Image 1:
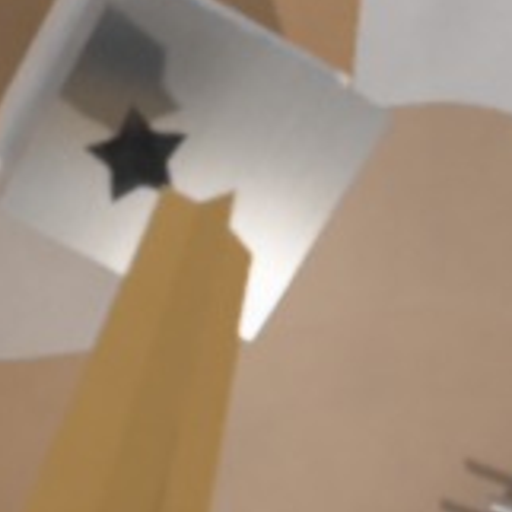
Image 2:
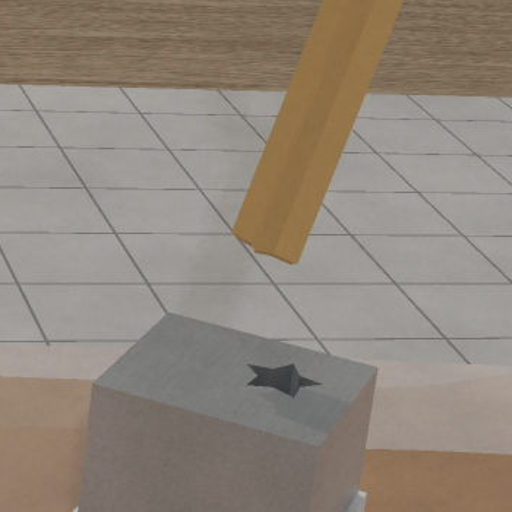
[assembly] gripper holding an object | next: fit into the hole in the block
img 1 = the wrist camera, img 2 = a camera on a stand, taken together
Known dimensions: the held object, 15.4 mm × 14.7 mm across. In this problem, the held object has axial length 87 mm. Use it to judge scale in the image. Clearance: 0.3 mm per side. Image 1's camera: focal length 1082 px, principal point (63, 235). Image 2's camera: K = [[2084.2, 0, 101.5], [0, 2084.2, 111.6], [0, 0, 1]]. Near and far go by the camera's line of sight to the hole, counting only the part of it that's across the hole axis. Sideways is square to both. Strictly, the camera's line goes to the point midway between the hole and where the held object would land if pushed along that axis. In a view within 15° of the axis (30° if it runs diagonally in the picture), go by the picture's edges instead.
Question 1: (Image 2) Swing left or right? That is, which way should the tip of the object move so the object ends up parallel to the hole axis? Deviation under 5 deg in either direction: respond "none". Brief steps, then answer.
Tip at (267, 250)
50 mm back along its center line: (359, 20)
If it were straight, that would be at (300, 12)
The difference has a component of 59.8 px right
At about 5.15 px/mm, that's 59.8 / 5.15 = 11.6 mm
Its rear end leans asin(11.6 / 50) = 13° that way, so its tip points left
=> Right
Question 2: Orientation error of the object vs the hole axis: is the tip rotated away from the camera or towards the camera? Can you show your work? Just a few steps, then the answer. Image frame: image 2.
If it were straight, the object would be seen about 69° from end-on
It's seen about 78° from end-on
Its rear end leans 78 - 69 = 9° away from the camera, so its tip points towards the camera
=> Towards
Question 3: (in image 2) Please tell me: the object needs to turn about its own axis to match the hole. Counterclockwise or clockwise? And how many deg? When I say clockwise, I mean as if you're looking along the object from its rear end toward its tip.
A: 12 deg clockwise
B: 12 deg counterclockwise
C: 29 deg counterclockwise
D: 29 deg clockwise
D
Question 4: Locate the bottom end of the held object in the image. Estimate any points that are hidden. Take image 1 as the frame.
(198, 230)
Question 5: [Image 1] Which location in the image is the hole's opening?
(138, 157)
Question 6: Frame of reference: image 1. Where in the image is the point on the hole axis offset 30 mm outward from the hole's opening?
(160, 212)
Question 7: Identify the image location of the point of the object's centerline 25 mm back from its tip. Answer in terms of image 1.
(172, 315)
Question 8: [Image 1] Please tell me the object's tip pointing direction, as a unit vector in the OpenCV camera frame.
[0.23, -0.38, 0.89]
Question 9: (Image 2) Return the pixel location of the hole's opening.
(280, 378)
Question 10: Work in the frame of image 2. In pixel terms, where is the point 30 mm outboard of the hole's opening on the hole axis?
(300, 242)
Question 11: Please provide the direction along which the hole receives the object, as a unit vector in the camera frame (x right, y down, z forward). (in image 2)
[-0.10, 0.95, 0.31]
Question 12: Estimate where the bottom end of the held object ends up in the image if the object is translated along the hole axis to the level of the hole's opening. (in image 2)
(250, 369)
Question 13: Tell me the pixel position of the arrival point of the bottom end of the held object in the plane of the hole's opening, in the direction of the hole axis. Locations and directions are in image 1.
(173, 180)
